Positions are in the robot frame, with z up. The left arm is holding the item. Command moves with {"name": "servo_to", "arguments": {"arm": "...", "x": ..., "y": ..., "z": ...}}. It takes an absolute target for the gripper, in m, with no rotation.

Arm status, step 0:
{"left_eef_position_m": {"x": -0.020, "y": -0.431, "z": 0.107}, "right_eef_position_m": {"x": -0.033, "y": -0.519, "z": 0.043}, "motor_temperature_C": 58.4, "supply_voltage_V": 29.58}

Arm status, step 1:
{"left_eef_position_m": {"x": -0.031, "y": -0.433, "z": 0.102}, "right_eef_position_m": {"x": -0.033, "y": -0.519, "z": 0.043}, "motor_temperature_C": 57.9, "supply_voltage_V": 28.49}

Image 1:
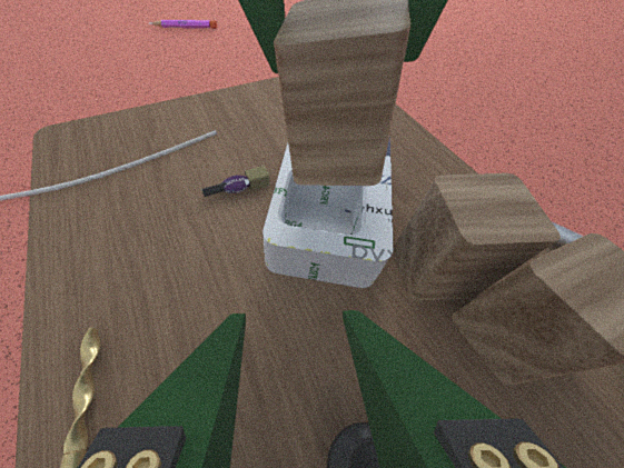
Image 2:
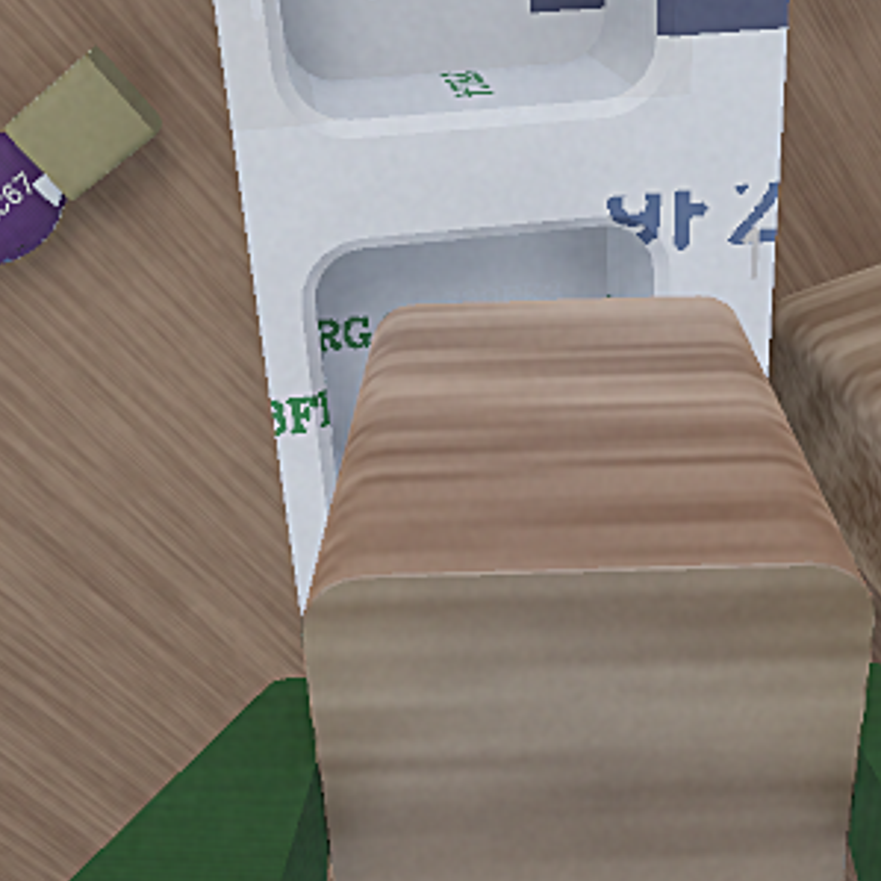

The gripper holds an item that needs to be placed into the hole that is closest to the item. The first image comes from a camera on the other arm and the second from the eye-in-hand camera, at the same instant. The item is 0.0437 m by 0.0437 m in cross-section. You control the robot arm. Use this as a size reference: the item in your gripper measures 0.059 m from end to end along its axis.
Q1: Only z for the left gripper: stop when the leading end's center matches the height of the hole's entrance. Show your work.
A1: Now at {"x": -0.031, "y": -0.433, "z": 0.102}
Move by {"x": 0.000, "y": 0.000, "z": -0.028}
x: -0.031 + 0.000 = -0.031
y: -0.433 + 0.000 = -0.433
z: 0.102 - 0.028 = 0.074
=> {"name": "servo_to", "arguments": {"arm": "left", "x": -0.031, "y": -0.433, "z": 0.074}}
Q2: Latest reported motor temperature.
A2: 57.9 C
